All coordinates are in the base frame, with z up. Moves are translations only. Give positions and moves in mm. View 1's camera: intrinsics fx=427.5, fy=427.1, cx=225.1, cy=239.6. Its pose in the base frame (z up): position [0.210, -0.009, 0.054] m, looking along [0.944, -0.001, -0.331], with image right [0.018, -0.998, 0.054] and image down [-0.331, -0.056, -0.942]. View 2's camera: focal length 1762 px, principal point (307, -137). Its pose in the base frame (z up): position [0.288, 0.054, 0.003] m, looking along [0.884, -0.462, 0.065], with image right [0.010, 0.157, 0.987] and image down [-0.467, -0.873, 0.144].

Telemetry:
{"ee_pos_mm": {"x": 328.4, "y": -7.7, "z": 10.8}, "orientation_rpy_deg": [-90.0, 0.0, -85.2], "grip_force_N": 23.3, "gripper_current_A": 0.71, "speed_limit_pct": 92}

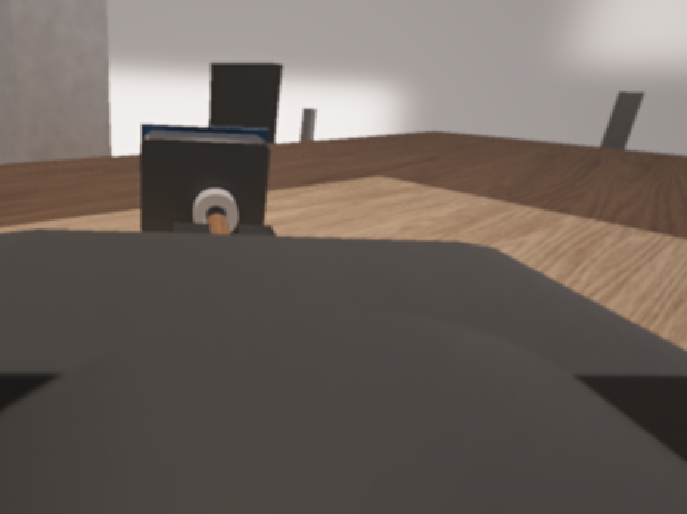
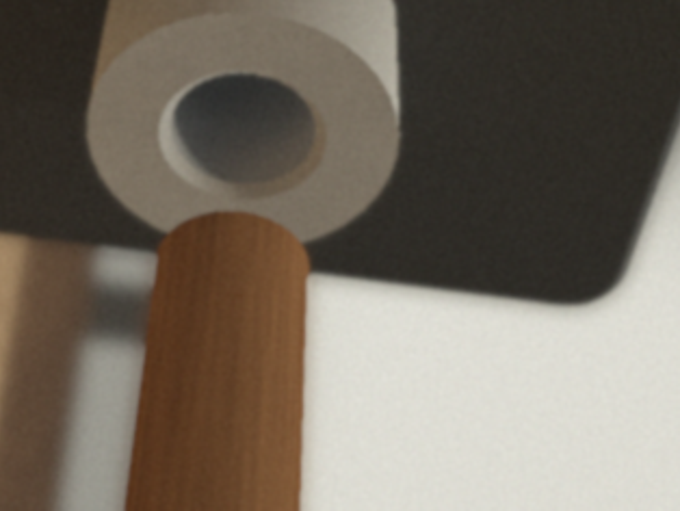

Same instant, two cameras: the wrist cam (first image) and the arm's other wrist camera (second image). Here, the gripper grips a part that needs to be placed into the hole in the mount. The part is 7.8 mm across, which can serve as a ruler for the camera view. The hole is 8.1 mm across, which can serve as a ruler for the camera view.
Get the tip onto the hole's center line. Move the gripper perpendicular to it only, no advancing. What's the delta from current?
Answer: {"x": 0.0, "y": -0.1, "z": 0.0}
